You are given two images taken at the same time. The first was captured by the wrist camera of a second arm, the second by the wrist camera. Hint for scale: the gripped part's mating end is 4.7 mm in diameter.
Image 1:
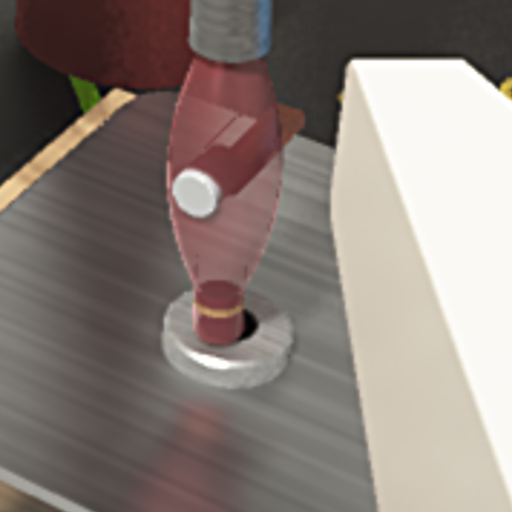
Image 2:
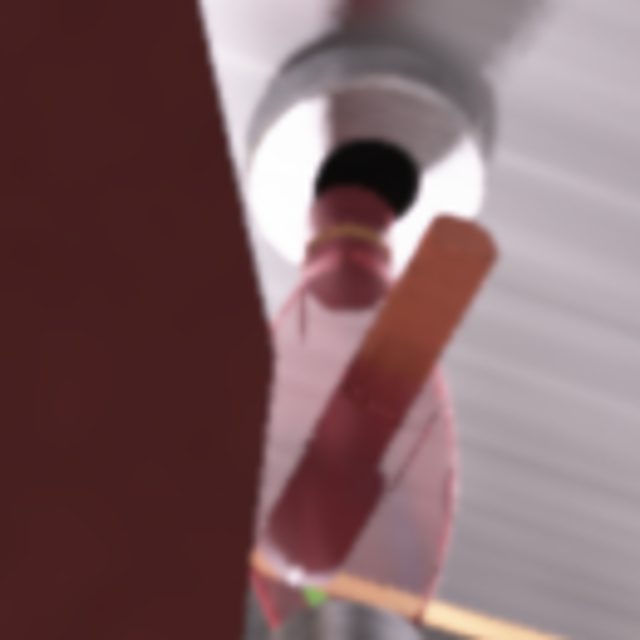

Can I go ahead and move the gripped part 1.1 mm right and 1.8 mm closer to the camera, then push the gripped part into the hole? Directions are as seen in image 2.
Not yet. Swing the gripped part's tail end 3° right, pivoting on its leading end. Then make that move, and slide it straight in.
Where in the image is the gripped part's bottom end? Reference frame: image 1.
(217, 329)
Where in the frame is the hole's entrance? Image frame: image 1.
(228, 322)
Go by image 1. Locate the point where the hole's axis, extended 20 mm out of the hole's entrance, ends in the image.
(247, 150)
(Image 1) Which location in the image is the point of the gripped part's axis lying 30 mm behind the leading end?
(229, 57)
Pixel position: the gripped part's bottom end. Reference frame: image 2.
(348, 224)
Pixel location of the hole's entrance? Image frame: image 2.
(366, 185)
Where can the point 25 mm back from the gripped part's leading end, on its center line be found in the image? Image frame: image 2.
(345, 558)
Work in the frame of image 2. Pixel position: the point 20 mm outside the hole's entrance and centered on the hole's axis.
(388, 449)
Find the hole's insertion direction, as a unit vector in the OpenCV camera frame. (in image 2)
[-0.05, -0.78, 0.63]
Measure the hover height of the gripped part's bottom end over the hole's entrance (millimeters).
0.5 mm
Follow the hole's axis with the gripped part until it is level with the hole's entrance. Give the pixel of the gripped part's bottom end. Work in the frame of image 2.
(348, 218)
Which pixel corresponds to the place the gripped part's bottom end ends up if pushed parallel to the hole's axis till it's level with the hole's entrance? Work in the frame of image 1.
(217, 334)
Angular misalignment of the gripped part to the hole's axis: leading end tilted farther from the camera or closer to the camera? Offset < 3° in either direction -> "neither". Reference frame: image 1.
neither
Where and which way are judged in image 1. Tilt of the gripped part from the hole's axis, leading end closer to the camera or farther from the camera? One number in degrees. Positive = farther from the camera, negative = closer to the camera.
-1
